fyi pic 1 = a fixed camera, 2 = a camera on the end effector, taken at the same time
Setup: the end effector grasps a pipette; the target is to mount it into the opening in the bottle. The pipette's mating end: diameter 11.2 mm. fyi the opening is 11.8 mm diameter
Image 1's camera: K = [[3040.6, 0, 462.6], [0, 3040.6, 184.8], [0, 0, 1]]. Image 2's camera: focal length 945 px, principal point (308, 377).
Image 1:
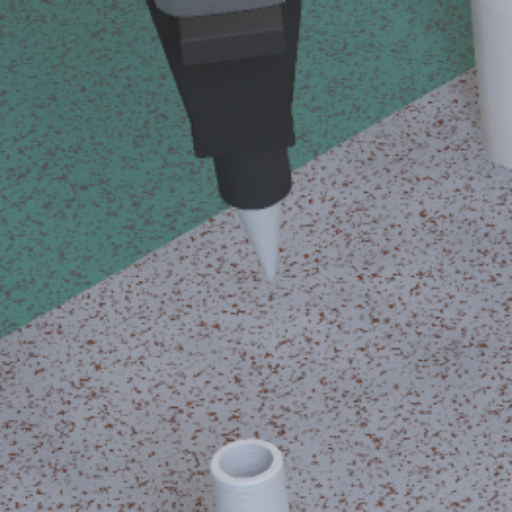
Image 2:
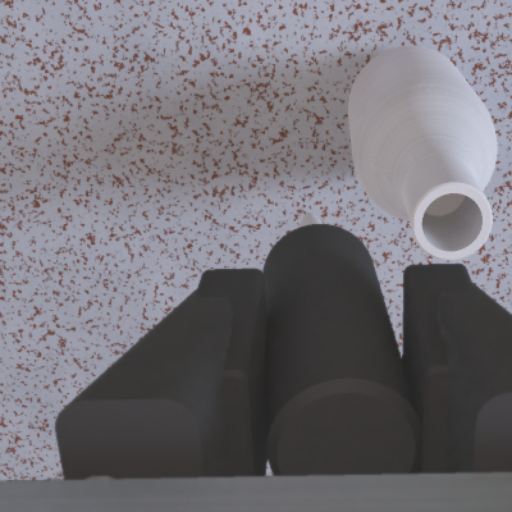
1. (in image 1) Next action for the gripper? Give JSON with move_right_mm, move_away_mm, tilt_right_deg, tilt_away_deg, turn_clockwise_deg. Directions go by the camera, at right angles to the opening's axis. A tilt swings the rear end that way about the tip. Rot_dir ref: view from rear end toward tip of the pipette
{"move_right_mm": -10.5, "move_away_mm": -27.0, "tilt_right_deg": 2, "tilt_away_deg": 4, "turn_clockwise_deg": 0}
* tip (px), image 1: (270, 275)
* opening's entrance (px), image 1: (246, 460)
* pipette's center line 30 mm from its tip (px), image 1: (252, 166)
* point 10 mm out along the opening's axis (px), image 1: (241, 424)
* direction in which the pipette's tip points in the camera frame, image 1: [0.09, 0.79, 0.61]
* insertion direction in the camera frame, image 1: [0.07, 0.83, 0.55]
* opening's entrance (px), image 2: (452, 222)
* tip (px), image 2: (309, 219)
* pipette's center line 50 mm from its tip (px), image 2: (332, 361)
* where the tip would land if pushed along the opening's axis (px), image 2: (311, 173)
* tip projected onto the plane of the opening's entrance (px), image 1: (283, 379)
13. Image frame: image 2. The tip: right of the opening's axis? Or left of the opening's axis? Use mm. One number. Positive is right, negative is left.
-24.6
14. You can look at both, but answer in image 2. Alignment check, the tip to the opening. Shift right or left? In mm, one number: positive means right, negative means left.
24.6
